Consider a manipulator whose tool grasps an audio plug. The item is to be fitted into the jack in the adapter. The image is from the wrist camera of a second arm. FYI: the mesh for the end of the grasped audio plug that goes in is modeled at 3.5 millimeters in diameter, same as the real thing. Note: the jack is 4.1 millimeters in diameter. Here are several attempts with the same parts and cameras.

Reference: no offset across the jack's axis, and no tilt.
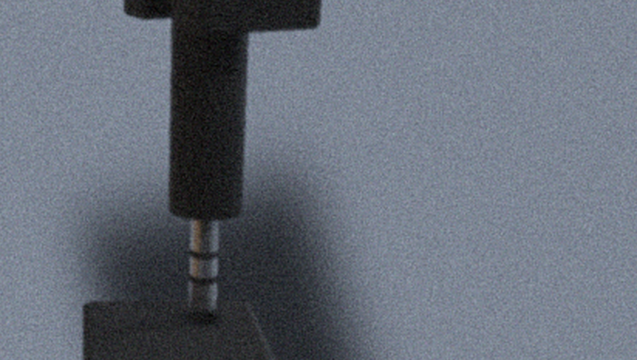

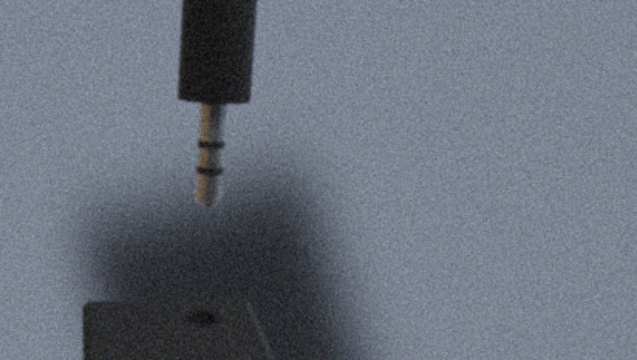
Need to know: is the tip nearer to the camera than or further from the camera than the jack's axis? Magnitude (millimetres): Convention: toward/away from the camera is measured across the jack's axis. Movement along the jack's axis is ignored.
further, 4 mm
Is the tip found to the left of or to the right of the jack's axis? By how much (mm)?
0 mm

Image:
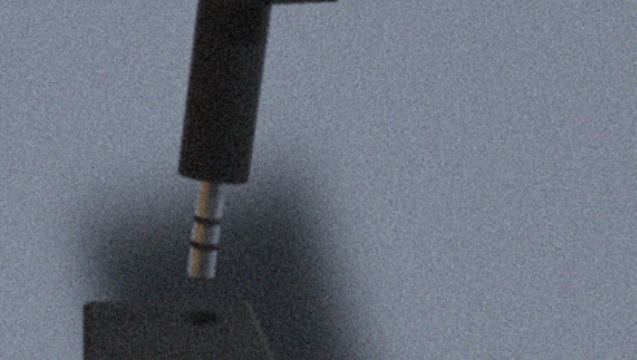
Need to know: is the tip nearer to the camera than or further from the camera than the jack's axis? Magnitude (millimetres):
further, 3 mm
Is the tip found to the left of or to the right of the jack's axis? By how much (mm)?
0 mm

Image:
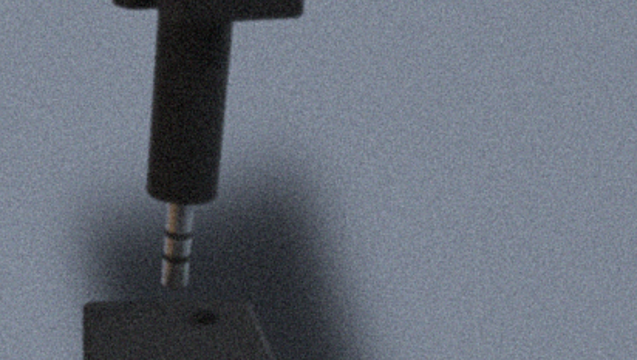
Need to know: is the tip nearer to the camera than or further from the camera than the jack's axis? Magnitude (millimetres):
further, 5 mm
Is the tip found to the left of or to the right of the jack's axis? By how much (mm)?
left, 4 mm

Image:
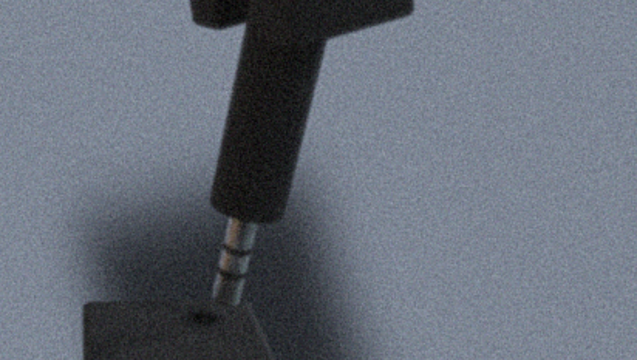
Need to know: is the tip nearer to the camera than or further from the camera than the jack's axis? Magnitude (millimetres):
0 mm
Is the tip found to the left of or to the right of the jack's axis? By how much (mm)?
right, 3 mm

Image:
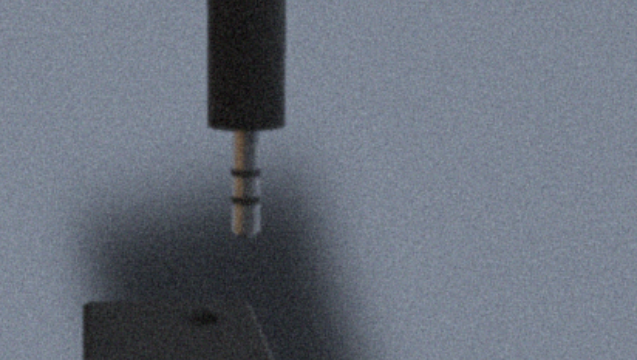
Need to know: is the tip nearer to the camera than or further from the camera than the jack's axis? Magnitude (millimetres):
nearer, 2 mm
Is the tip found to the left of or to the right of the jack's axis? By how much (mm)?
right, 5 mm

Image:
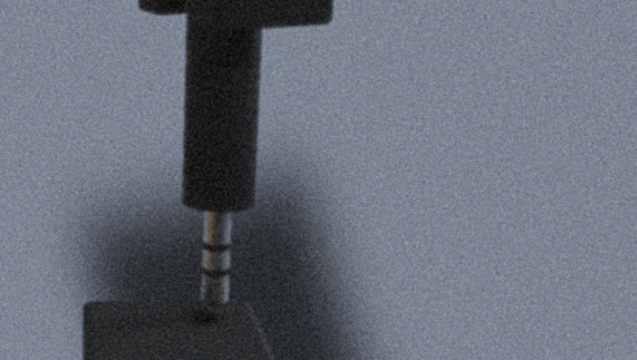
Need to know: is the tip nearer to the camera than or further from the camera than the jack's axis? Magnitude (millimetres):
further, 2 mm
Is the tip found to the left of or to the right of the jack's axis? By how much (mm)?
right, 2 mm

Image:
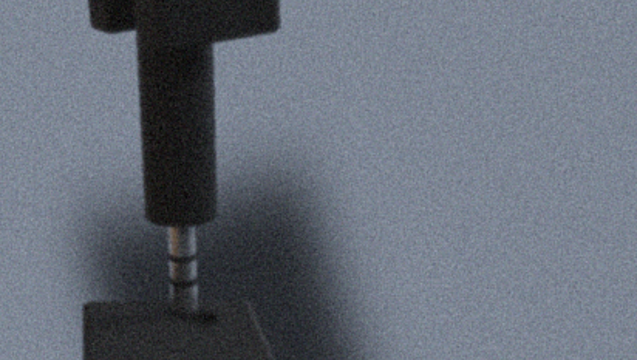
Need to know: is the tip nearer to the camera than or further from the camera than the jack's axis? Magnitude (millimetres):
further, 2 mm
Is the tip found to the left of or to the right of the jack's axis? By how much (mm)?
left, 2 mm
